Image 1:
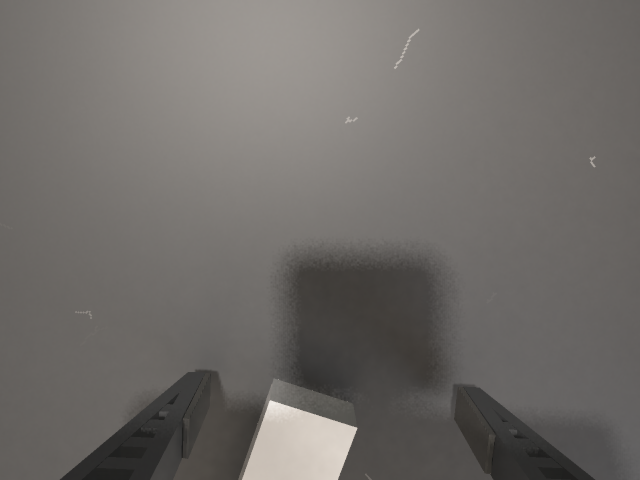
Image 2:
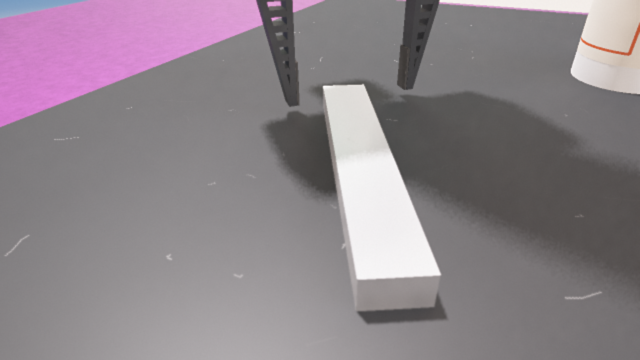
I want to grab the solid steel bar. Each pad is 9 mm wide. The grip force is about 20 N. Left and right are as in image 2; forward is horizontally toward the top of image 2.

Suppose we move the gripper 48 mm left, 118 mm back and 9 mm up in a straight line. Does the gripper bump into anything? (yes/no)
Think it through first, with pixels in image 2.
Path of the gripper's tip: [350, 94] to [229, 203]
Height above the table: 6 mm to 15 mm
After 54 mm, a finger hits the solid steel bar at [373, 107].
Answer: yes
